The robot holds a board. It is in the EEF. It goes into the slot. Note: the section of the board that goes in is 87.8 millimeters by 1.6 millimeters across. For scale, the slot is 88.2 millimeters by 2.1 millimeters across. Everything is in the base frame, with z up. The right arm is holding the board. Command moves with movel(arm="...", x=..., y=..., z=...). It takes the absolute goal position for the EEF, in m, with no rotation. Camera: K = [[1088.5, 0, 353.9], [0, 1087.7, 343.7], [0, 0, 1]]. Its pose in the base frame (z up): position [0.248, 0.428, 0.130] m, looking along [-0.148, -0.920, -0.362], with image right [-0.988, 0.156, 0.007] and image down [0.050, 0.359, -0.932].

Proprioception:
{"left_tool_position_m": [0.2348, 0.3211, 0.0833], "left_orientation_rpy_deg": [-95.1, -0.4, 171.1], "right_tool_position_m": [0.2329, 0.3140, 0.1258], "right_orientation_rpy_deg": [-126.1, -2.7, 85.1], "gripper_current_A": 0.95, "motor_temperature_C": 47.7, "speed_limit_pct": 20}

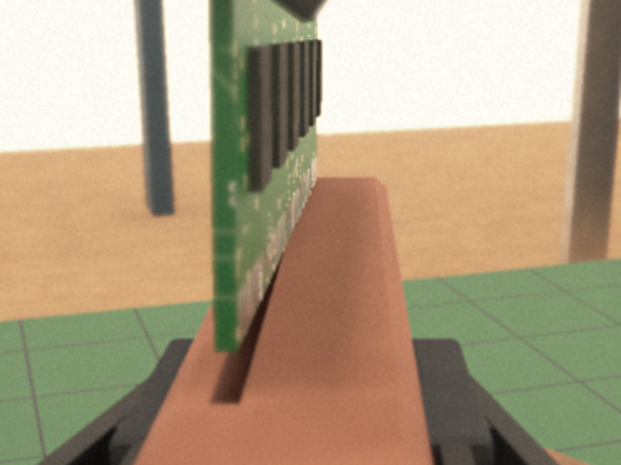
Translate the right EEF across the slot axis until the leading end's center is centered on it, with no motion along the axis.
movel(arm="right", x=0.2343, y=0.3173, z=0.1260)
